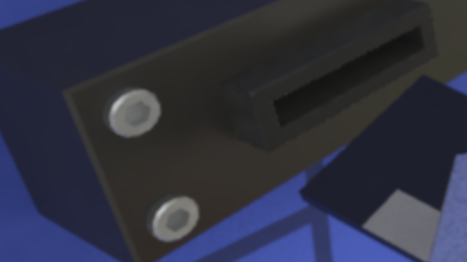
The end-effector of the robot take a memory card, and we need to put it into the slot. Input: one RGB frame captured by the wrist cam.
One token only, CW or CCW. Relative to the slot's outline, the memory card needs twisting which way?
CW

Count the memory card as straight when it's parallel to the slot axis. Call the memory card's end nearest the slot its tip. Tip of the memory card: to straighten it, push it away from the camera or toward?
Away

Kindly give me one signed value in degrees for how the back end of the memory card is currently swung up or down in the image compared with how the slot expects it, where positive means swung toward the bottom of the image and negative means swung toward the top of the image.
+5.4°

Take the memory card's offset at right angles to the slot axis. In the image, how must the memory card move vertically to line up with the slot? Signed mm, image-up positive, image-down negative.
+7.5 mm

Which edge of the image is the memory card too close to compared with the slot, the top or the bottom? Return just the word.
bottom
